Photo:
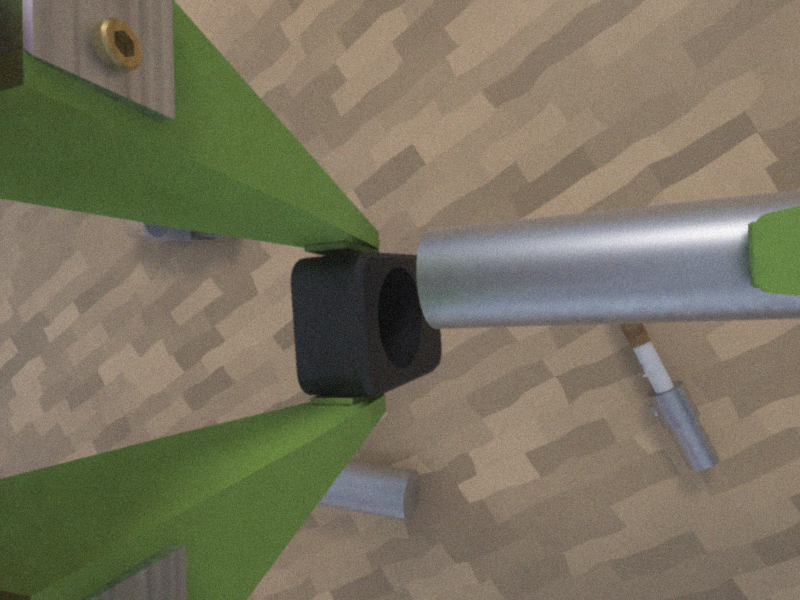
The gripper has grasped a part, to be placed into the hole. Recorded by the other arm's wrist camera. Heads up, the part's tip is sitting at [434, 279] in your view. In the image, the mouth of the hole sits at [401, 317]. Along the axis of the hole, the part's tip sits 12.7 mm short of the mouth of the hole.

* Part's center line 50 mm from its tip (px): [650, 264]
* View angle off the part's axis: 71°
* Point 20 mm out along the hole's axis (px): [471, 314]
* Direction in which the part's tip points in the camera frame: [-0.92, 0.05, 0.39]
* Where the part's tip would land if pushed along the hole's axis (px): [390, 282]
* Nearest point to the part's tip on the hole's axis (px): [445, 315]
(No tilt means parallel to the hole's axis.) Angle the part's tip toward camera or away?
away
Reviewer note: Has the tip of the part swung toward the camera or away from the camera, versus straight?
The tip has swung 3° toward the camera.
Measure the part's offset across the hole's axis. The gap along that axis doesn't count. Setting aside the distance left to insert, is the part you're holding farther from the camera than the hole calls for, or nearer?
Nearer
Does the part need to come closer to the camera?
No.
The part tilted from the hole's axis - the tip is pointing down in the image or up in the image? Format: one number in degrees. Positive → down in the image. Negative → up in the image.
0
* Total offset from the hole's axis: 1.14 cm
